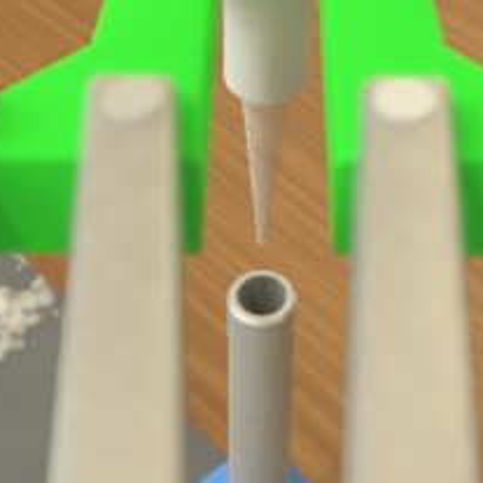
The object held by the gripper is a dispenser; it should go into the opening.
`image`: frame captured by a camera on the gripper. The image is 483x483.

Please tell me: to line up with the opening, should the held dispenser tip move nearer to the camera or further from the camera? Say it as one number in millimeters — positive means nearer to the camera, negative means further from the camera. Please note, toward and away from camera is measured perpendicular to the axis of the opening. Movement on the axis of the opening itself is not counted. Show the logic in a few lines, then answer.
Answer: Bottom at [262, 241], opening at [262, 295]
Gap along the axis ≈ 10.0 mm
Pushed straight in, it lands at [261, 291]
Its miss has a component of 4.2 px further from the camera
Scale that way ≈ 5.84 px/mm
Offset = 4.2 / 5.84 = 0.7 mm
=> 0.7
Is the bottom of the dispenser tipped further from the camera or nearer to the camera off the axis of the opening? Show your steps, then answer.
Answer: Bottom at [262, 241]
30 mm back along its center line: [266, 74]
If it were straight, that would be at [265, 68]
The difference has a component of 6.3 px nearer to the camera
At about 5.44 px/mm, that's 6.3 / 5.44 = 1.2 mm
Its tail end leans asin(1.2 / 30) = 2° that way, so its bottom points further from the camera
=> further
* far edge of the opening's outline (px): [262, 275]
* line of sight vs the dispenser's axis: 40°
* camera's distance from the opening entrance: 17.2 cm
